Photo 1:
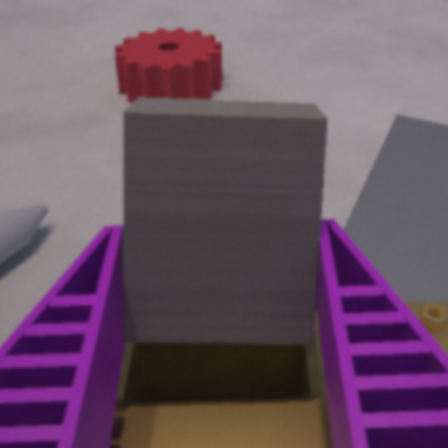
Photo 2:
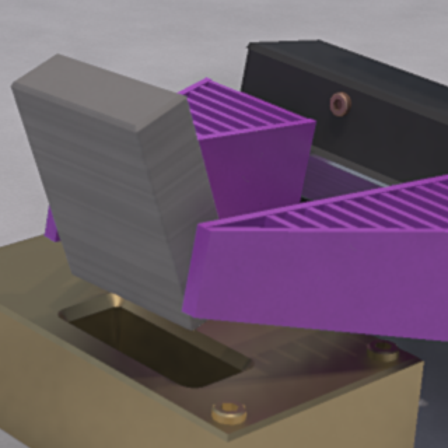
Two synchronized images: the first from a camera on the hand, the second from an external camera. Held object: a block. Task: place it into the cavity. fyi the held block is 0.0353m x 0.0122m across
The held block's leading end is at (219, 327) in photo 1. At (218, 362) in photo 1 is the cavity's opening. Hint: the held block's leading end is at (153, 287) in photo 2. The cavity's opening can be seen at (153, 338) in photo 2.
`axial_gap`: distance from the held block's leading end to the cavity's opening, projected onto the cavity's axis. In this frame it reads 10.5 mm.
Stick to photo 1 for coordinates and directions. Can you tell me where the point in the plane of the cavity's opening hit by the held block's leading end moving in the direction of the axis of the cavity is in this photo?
(221, 362)

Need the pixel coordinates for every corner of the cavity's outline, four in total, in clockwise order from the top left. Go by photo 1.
(132, 335), (304, 332), (312, 392), (120, 397)

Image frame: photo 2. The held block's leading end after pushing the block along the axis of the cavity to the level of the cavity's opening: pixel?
(151, 337)

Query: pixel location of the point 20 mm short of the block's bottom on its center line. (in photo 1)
(223, 230)

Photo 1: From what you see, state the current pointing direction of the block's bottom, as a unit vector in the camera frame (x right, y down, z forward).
[-0.04, 0.99, 0.17]

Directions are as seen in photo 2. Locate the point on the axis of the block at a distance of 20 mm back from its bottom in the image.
(128, 200)

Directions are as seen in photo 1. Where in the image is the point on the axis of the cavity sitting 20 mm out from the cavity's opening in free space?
(215, 292)

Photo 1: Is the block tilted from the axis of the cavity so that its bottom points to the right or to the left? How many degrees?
4° left

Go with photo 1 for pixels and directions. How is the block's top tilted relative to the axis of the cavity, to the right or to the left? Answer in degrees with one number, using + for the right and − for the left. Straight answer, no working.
4

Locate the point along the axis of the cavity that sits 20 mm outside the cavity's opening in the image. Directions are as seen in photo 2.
(158, 241)

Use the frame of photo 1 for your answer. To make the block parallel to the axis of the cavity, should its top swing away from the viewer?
No

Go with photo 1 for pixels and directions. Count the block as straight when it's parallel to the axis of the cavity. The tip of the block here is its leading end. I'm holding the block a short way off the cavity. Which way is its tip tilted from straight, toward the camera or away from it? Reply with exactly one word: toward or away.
toward

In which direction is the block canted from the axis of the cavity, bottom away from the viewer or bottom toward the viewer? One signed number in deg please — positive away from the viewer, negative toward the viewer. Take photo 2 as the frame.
11

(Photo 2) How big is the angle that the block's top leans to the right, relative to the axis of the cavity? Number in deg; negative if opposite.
-16
